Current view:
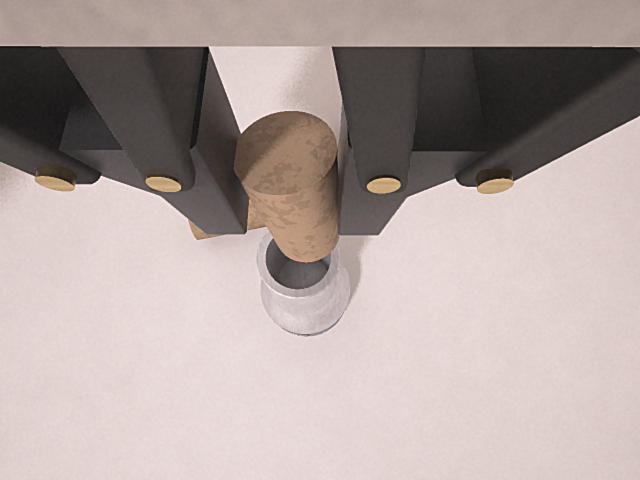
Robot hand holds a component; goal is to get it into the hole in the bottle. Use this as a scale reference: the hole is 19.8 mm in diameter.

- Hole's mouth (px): (298, 256)
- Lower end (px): (307, 232)
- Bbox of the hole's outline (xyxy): [265, 226, 331, 289]
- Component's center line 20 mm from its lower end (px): (295, 191)
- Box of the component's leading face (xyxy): [276, 205, 339, 262]
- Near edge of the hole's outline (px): (303, 288)
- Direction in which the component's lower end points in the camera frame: [0.11, 0.43, 0.90]
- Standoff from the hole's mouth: 12 mm
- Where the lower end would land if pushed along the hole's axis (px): (309, 245)
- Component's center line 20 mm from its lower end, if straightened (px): (304, 201)
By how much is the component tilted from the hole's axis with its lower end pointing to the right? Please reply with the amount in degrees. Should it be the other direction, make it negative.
4.2
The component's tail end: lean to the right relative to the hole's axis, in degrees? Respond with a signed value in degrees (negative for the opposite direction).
-4.2
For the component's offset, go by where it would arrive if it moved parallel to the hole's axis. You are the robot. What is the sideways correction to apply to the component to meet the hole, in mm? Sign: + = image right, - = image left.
-4 mm
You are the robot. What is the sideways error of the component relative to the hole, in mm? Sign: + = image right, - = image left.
+4 mm
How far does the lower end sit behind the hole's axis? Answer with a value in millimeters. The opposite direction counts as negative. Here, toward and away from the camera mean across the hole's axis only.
3
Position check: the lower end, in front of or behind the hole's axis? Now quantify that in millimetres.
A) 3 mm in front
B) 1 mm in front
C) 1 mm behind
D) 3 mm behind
D
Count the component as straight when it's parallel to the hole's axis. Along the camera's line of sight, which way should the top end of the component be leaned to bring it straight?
Toward the camera
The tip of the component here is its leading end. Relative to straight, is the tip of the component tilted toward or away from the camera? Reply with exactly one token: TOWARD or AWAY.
TOWARD
